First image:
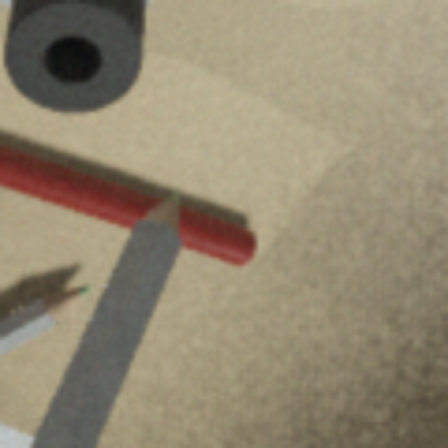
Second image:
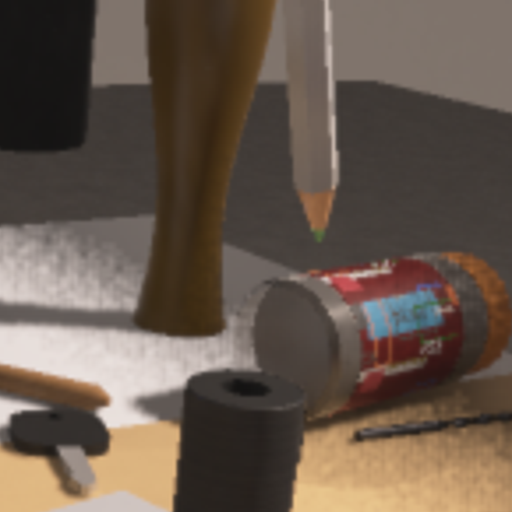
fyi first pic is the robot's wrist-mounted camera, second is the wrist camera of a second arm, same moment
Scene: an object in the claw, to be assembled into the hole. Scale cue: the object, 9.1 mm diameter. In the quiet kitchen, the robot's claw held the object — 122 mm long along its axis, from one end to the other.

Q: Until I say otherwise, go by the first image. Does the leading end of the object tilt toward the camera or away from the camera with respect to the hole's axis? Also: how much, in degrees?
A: Away, 4.4°
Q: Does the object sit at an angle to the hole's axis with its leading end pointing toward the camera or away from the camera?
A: Away
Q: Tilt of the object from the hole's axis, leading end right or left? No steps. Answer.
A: Right
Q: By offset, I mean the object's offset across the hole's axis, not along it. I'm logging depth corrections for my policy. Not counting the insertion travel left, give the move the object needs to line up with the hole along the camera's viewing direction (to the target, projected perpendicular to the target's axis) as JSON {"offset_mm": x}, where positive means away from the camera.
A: {"offset_mm": -4.4}
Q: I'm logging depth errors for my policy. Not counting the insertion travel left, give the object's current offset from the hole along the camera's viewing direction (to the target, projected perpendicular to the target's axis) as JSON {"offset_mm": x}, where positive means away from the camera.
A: {"offset_mm": 4.4}
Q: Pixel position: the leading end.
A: [176, 194]
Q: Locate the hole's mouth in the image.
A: [72, 60]
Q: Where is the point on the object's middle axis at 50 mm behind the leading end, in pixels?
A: [79, 408]
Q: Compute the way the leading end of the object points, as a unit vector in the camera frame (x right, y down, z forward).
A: [0.39, -0.68, 0.62]
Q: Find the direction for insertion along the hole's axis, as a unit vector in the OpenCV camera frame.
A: [0.14, -0.77, 0.62]
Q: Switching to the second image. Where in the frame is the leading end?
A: [319, 241]
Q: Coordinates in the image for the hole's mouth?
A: [245, 387]
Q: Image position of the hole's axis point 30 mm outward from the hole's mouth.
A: [261, 242]
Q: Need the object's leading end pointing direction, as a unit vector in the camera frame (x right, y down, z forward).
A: [0.10, 0.90, 0.43]
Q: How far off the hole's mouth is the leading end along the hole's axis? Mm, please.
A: 27.8 mm
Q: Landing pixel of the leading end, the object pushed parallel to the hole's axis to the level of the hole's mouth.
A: [303, 370]
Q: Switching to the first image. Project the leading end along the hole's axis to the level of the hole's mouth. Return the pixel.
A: [179, 85]
